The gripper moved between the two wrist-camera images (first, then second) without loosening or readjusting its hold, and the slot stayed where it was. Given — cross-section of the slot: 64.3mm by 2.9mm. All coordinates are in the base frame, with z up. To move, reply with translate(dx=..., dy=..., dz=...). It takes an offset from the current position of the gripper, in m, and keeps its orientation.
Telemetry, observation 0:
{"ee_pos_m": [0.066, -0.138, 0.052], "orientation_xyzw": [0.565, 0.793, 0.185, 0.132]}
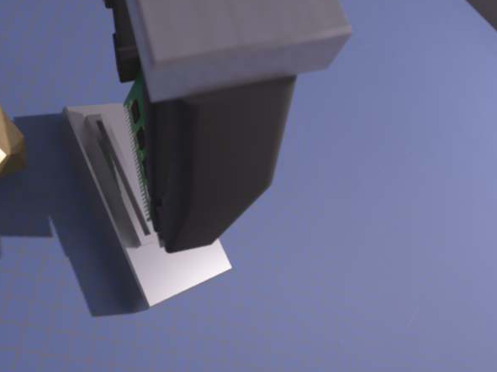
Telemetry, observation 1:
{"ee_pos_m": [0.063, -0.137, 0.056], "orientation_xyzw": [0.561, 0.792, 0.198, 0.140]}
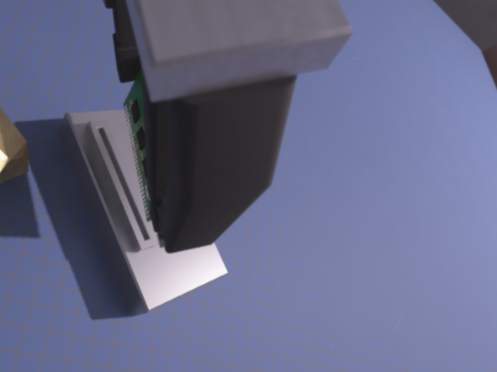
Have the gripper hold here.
translate(dx=0.000, dy=0.000, dz=0.000)

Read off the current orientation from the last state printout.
[0.561, 0.792, 0.198, 0.140]

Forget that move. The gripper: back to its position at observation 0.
translate(dx=0.003, dy=-0.001, dz=-0.004)

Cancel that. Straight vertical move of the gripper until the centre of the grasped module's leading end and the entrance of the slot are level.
translate(dx=0.000, dy=0.000, dz=-0.011)
